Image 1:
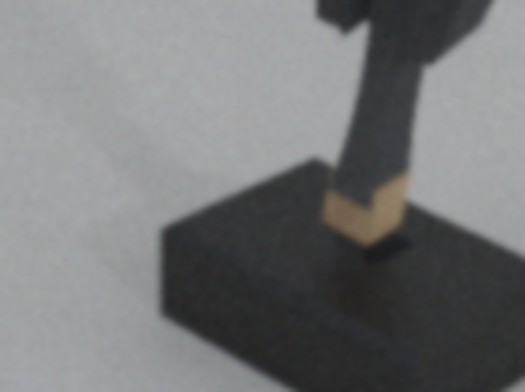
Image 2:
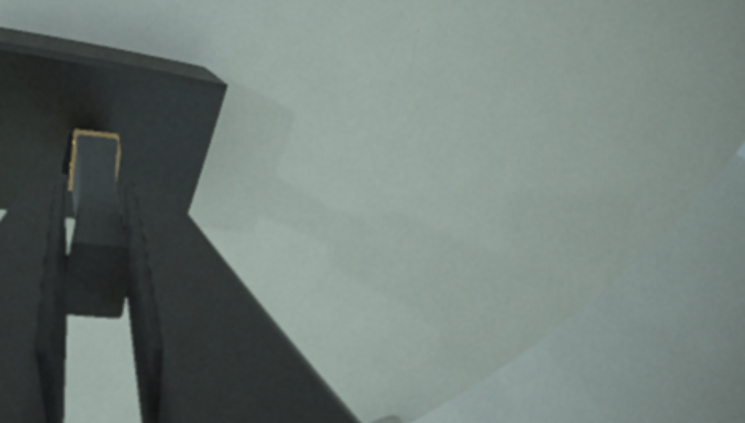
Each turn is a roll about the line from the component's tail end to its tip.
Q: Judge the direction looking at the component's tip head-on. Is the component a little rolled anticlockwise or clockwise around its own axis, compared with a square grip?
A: Anticlockwise

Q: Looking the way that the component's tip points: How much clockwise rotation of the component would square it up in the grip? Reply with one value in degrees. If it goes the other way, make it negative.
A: -8

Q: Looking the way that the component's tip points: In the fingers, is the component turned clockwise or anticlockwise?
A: Clockwise
